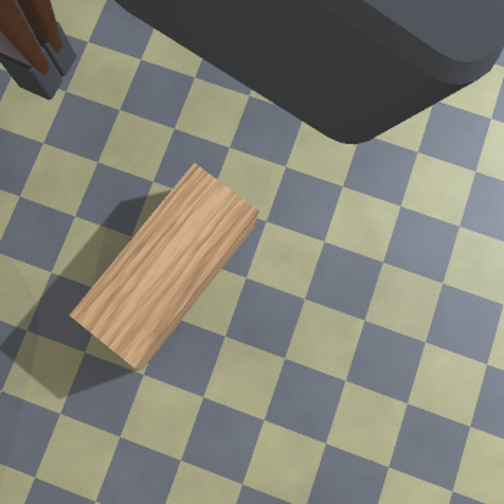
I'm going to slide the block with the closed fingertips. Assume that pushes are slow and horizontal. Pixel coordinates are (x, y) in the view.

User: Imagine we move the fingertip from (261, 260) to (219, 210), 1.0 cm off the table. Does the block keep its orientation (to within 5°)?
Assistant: No.
